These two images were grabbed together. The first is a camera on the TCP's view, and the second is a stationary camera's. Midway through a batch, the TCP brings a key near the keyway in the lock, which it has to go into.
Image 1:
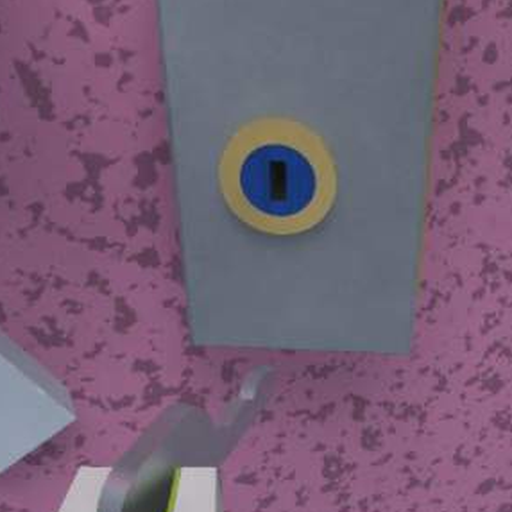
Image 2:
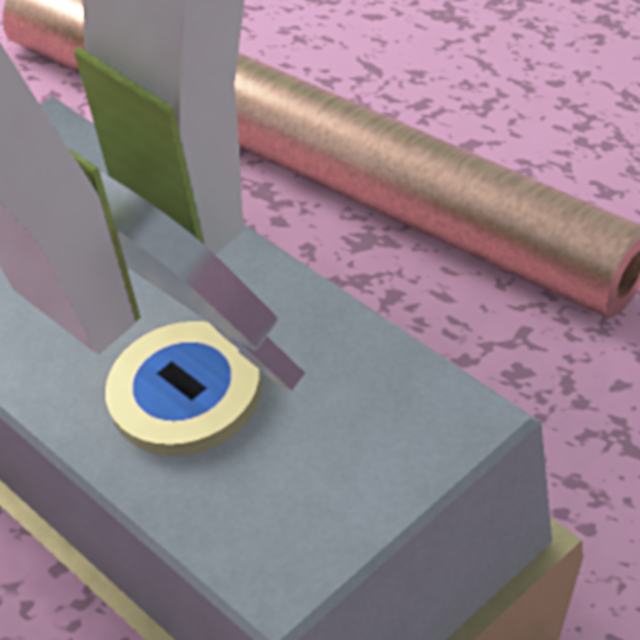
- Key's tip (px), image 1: [270, 371]
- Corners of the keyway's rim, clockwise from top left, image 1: [269, 160], [285, 161], [286, 201], [270, 200]
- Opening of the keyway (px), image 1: [278, 181]
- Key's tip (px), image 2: [287, 377]
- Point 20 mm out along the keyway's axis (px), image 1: [267, 237]
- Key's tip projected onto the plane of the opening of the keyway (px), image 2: [315, 487]

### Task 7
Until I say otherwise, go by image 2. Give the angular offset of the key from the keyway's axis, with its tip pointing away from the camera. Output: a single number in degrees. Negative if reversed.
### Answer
12

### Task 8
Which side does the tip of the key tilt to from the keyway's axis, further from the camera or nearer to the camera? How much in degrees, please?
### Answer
12° further
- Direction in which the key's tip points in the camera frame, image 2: [0.46, 0.36, 0.81]
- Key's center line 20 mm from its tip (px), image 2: [207, 303]

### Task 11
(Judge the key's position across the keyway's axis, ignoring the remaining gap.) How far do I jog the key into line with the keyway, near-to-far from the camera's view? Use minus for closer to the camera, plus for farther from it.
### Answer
+21.5 mm

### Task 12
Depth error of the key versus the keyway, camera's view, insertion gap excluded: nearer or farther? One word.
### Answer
nearer
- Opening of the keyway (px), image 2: [181, 381]

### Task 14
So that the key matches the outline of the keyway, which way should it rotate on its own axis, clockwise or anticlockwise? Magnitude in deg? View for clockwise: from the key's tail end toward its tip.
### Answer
2° clockwise

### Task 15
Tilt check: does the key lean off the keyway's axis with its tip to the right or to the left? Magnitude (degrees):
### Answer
17° right
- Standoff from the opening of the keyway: 0.0203 m
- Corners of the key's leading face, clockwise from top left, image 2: [287, 363], [300, 372], [287, 390], [274, 381]
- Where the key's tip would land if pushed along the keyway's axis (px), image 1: [279, 307]

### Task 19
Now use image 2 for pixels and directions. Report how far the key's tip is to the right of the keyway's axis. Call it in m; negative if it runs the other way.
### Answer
0.0117
